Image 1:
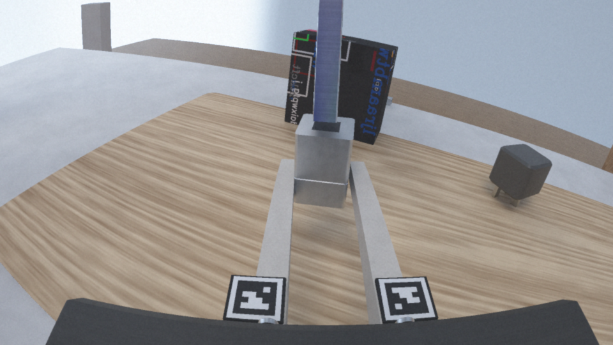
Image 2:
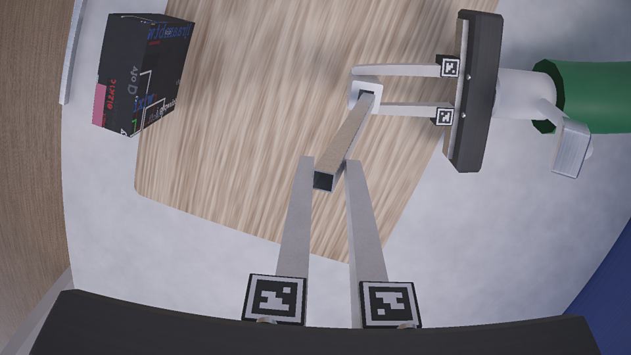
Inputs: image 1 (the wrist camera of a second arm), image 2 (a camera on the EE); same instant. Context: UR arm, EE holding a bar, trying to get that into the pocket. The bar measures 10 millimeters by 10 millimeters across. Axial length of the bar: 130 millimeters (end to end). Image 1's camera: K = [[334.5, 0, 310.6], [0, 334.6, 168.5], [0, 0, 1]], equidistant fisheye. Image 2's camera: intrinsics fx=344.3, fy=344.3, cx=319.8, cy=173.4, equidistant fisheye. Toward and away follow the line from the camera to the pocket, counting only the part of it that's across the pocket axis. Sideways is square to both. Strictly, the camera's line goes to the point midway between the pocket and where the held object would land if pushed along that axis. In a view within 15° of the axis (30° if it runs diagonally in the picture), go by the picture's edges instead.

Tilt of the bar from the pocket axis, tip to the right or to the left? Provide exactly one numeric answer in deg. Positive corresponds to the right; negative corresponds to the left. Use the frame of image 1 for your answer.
0.7
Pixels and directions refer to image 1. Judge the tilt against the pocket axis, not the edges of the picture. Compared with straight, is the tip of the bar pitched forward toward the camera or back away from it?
The tip is pitched forward toward the camera.
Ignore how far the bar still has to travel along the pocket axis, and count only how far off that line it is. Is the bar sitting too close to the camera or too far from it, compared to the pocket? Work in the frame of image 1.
Too close
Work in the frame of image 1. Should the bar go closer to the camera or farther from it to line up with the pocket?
Farther
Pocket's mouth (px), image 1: (326, 125)
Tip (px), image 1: (325, 120)
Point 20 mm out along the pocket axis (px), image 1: (329, 81)
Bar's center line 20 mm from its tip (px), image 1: (327, 73)
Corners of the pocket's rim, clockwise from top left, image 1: (315, 119), (340, 122), (339, 132), (311, 129)
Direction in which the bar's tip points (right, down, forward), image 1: [-0.05, 0.96, 0.27]
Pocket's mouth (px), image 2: (365, 97)
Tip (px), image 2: (368, 99)
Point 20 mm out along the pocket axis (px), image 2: (368, 105)
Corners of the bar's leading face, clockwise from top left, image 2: (362, 92), (375, 94), (373, 107), (361, 104)
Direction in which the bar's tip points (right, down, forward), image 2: [0.27, -0.46, 0.85]
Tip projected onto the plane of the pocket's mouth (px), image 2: (367, 98)
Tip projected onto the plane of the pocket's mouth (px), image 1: (324, 127)
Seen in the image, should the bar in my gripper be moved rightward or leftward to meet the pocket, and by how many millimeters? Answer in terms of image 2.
Leftward, 1.3 mm
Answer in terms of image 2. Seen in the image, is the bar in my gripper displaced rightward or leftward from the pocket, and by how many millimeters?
Rightward, 1.3 mm
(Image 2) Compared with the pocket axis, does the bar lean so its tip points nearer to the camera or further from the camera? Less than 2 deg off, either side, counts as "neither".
Further
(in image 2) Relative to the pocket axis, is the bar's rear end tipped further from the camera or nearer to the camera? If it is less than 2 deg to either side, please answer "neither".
Nearer
